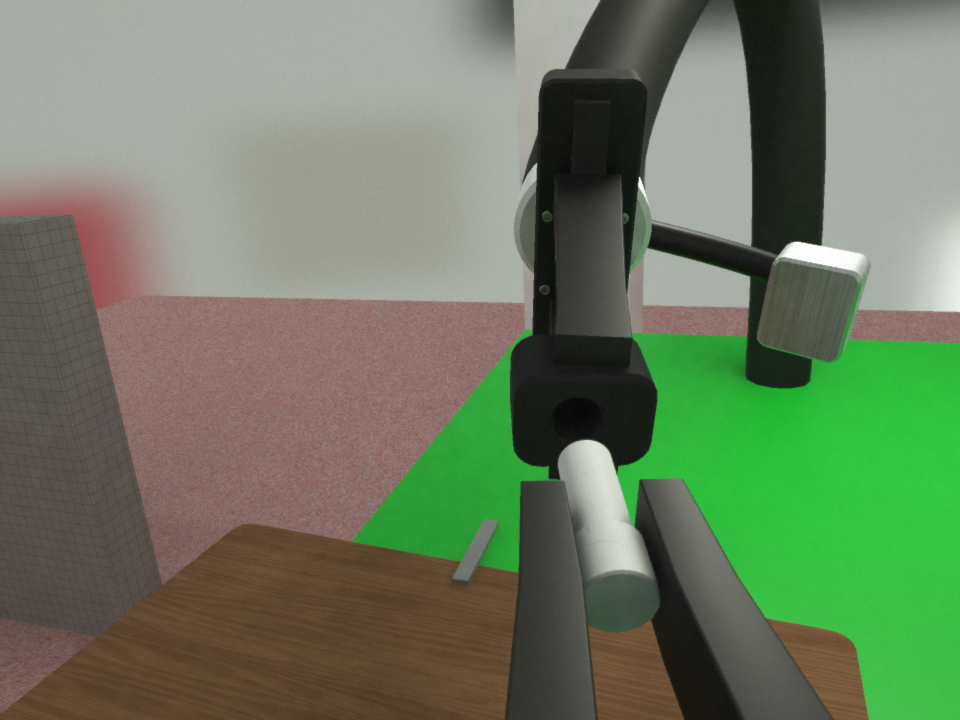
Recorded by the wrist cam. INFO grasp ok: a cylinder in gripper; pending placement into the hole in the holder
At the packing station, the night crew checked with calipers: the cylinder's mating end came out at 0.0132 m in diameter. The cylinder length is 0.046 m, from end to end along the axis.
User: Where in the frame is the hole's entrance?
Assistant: (577, 421)
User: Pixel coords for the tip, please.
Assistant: (584, 462)
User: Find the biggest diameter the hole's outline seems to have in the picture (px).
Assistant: 52 px
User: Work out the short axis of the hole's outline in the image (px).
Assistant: 41 px
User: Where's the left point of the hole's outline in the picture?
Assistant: (552, 426)
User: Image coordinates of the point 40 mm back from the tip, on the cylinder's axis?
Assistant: (613, 581)
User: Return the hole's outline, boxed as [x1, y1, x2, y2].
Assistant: [551, 400, 603, 442]
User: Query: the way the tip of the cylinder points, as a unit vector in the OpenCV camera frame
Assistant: [0.00, -0.44, 0.90]
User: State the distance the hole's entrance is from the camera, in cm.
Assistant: 19.5 cm
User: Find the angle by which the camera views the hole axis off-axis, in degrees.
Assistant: 37°
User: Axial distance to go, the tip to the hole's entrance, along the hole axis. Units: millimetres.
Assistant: 23.7 mm
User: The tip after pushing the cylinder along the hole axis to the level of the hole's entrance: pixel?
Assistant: (573, 407)
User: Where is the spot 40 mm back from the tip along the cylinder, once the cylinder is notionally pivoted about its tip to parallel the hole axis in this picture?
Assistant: (611, 593)
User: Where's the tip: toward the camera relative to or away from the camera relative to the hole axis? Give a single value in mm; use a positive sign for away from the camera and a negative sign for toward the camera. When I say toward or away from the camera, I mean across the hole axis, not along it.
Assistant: -5.1
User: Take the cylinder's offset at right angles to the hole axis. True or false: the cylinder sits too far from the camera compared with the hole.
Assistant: False
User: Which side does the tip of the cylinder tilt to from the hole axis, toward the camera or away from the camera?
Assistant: away
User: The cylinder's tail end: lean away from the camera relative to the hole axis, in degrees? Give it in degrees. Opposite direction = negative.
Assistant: -4
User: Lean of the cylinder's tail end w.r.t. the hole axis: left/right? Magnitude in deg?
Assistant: right, 1°
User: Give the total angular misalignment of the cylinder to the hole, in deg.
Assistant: 5°
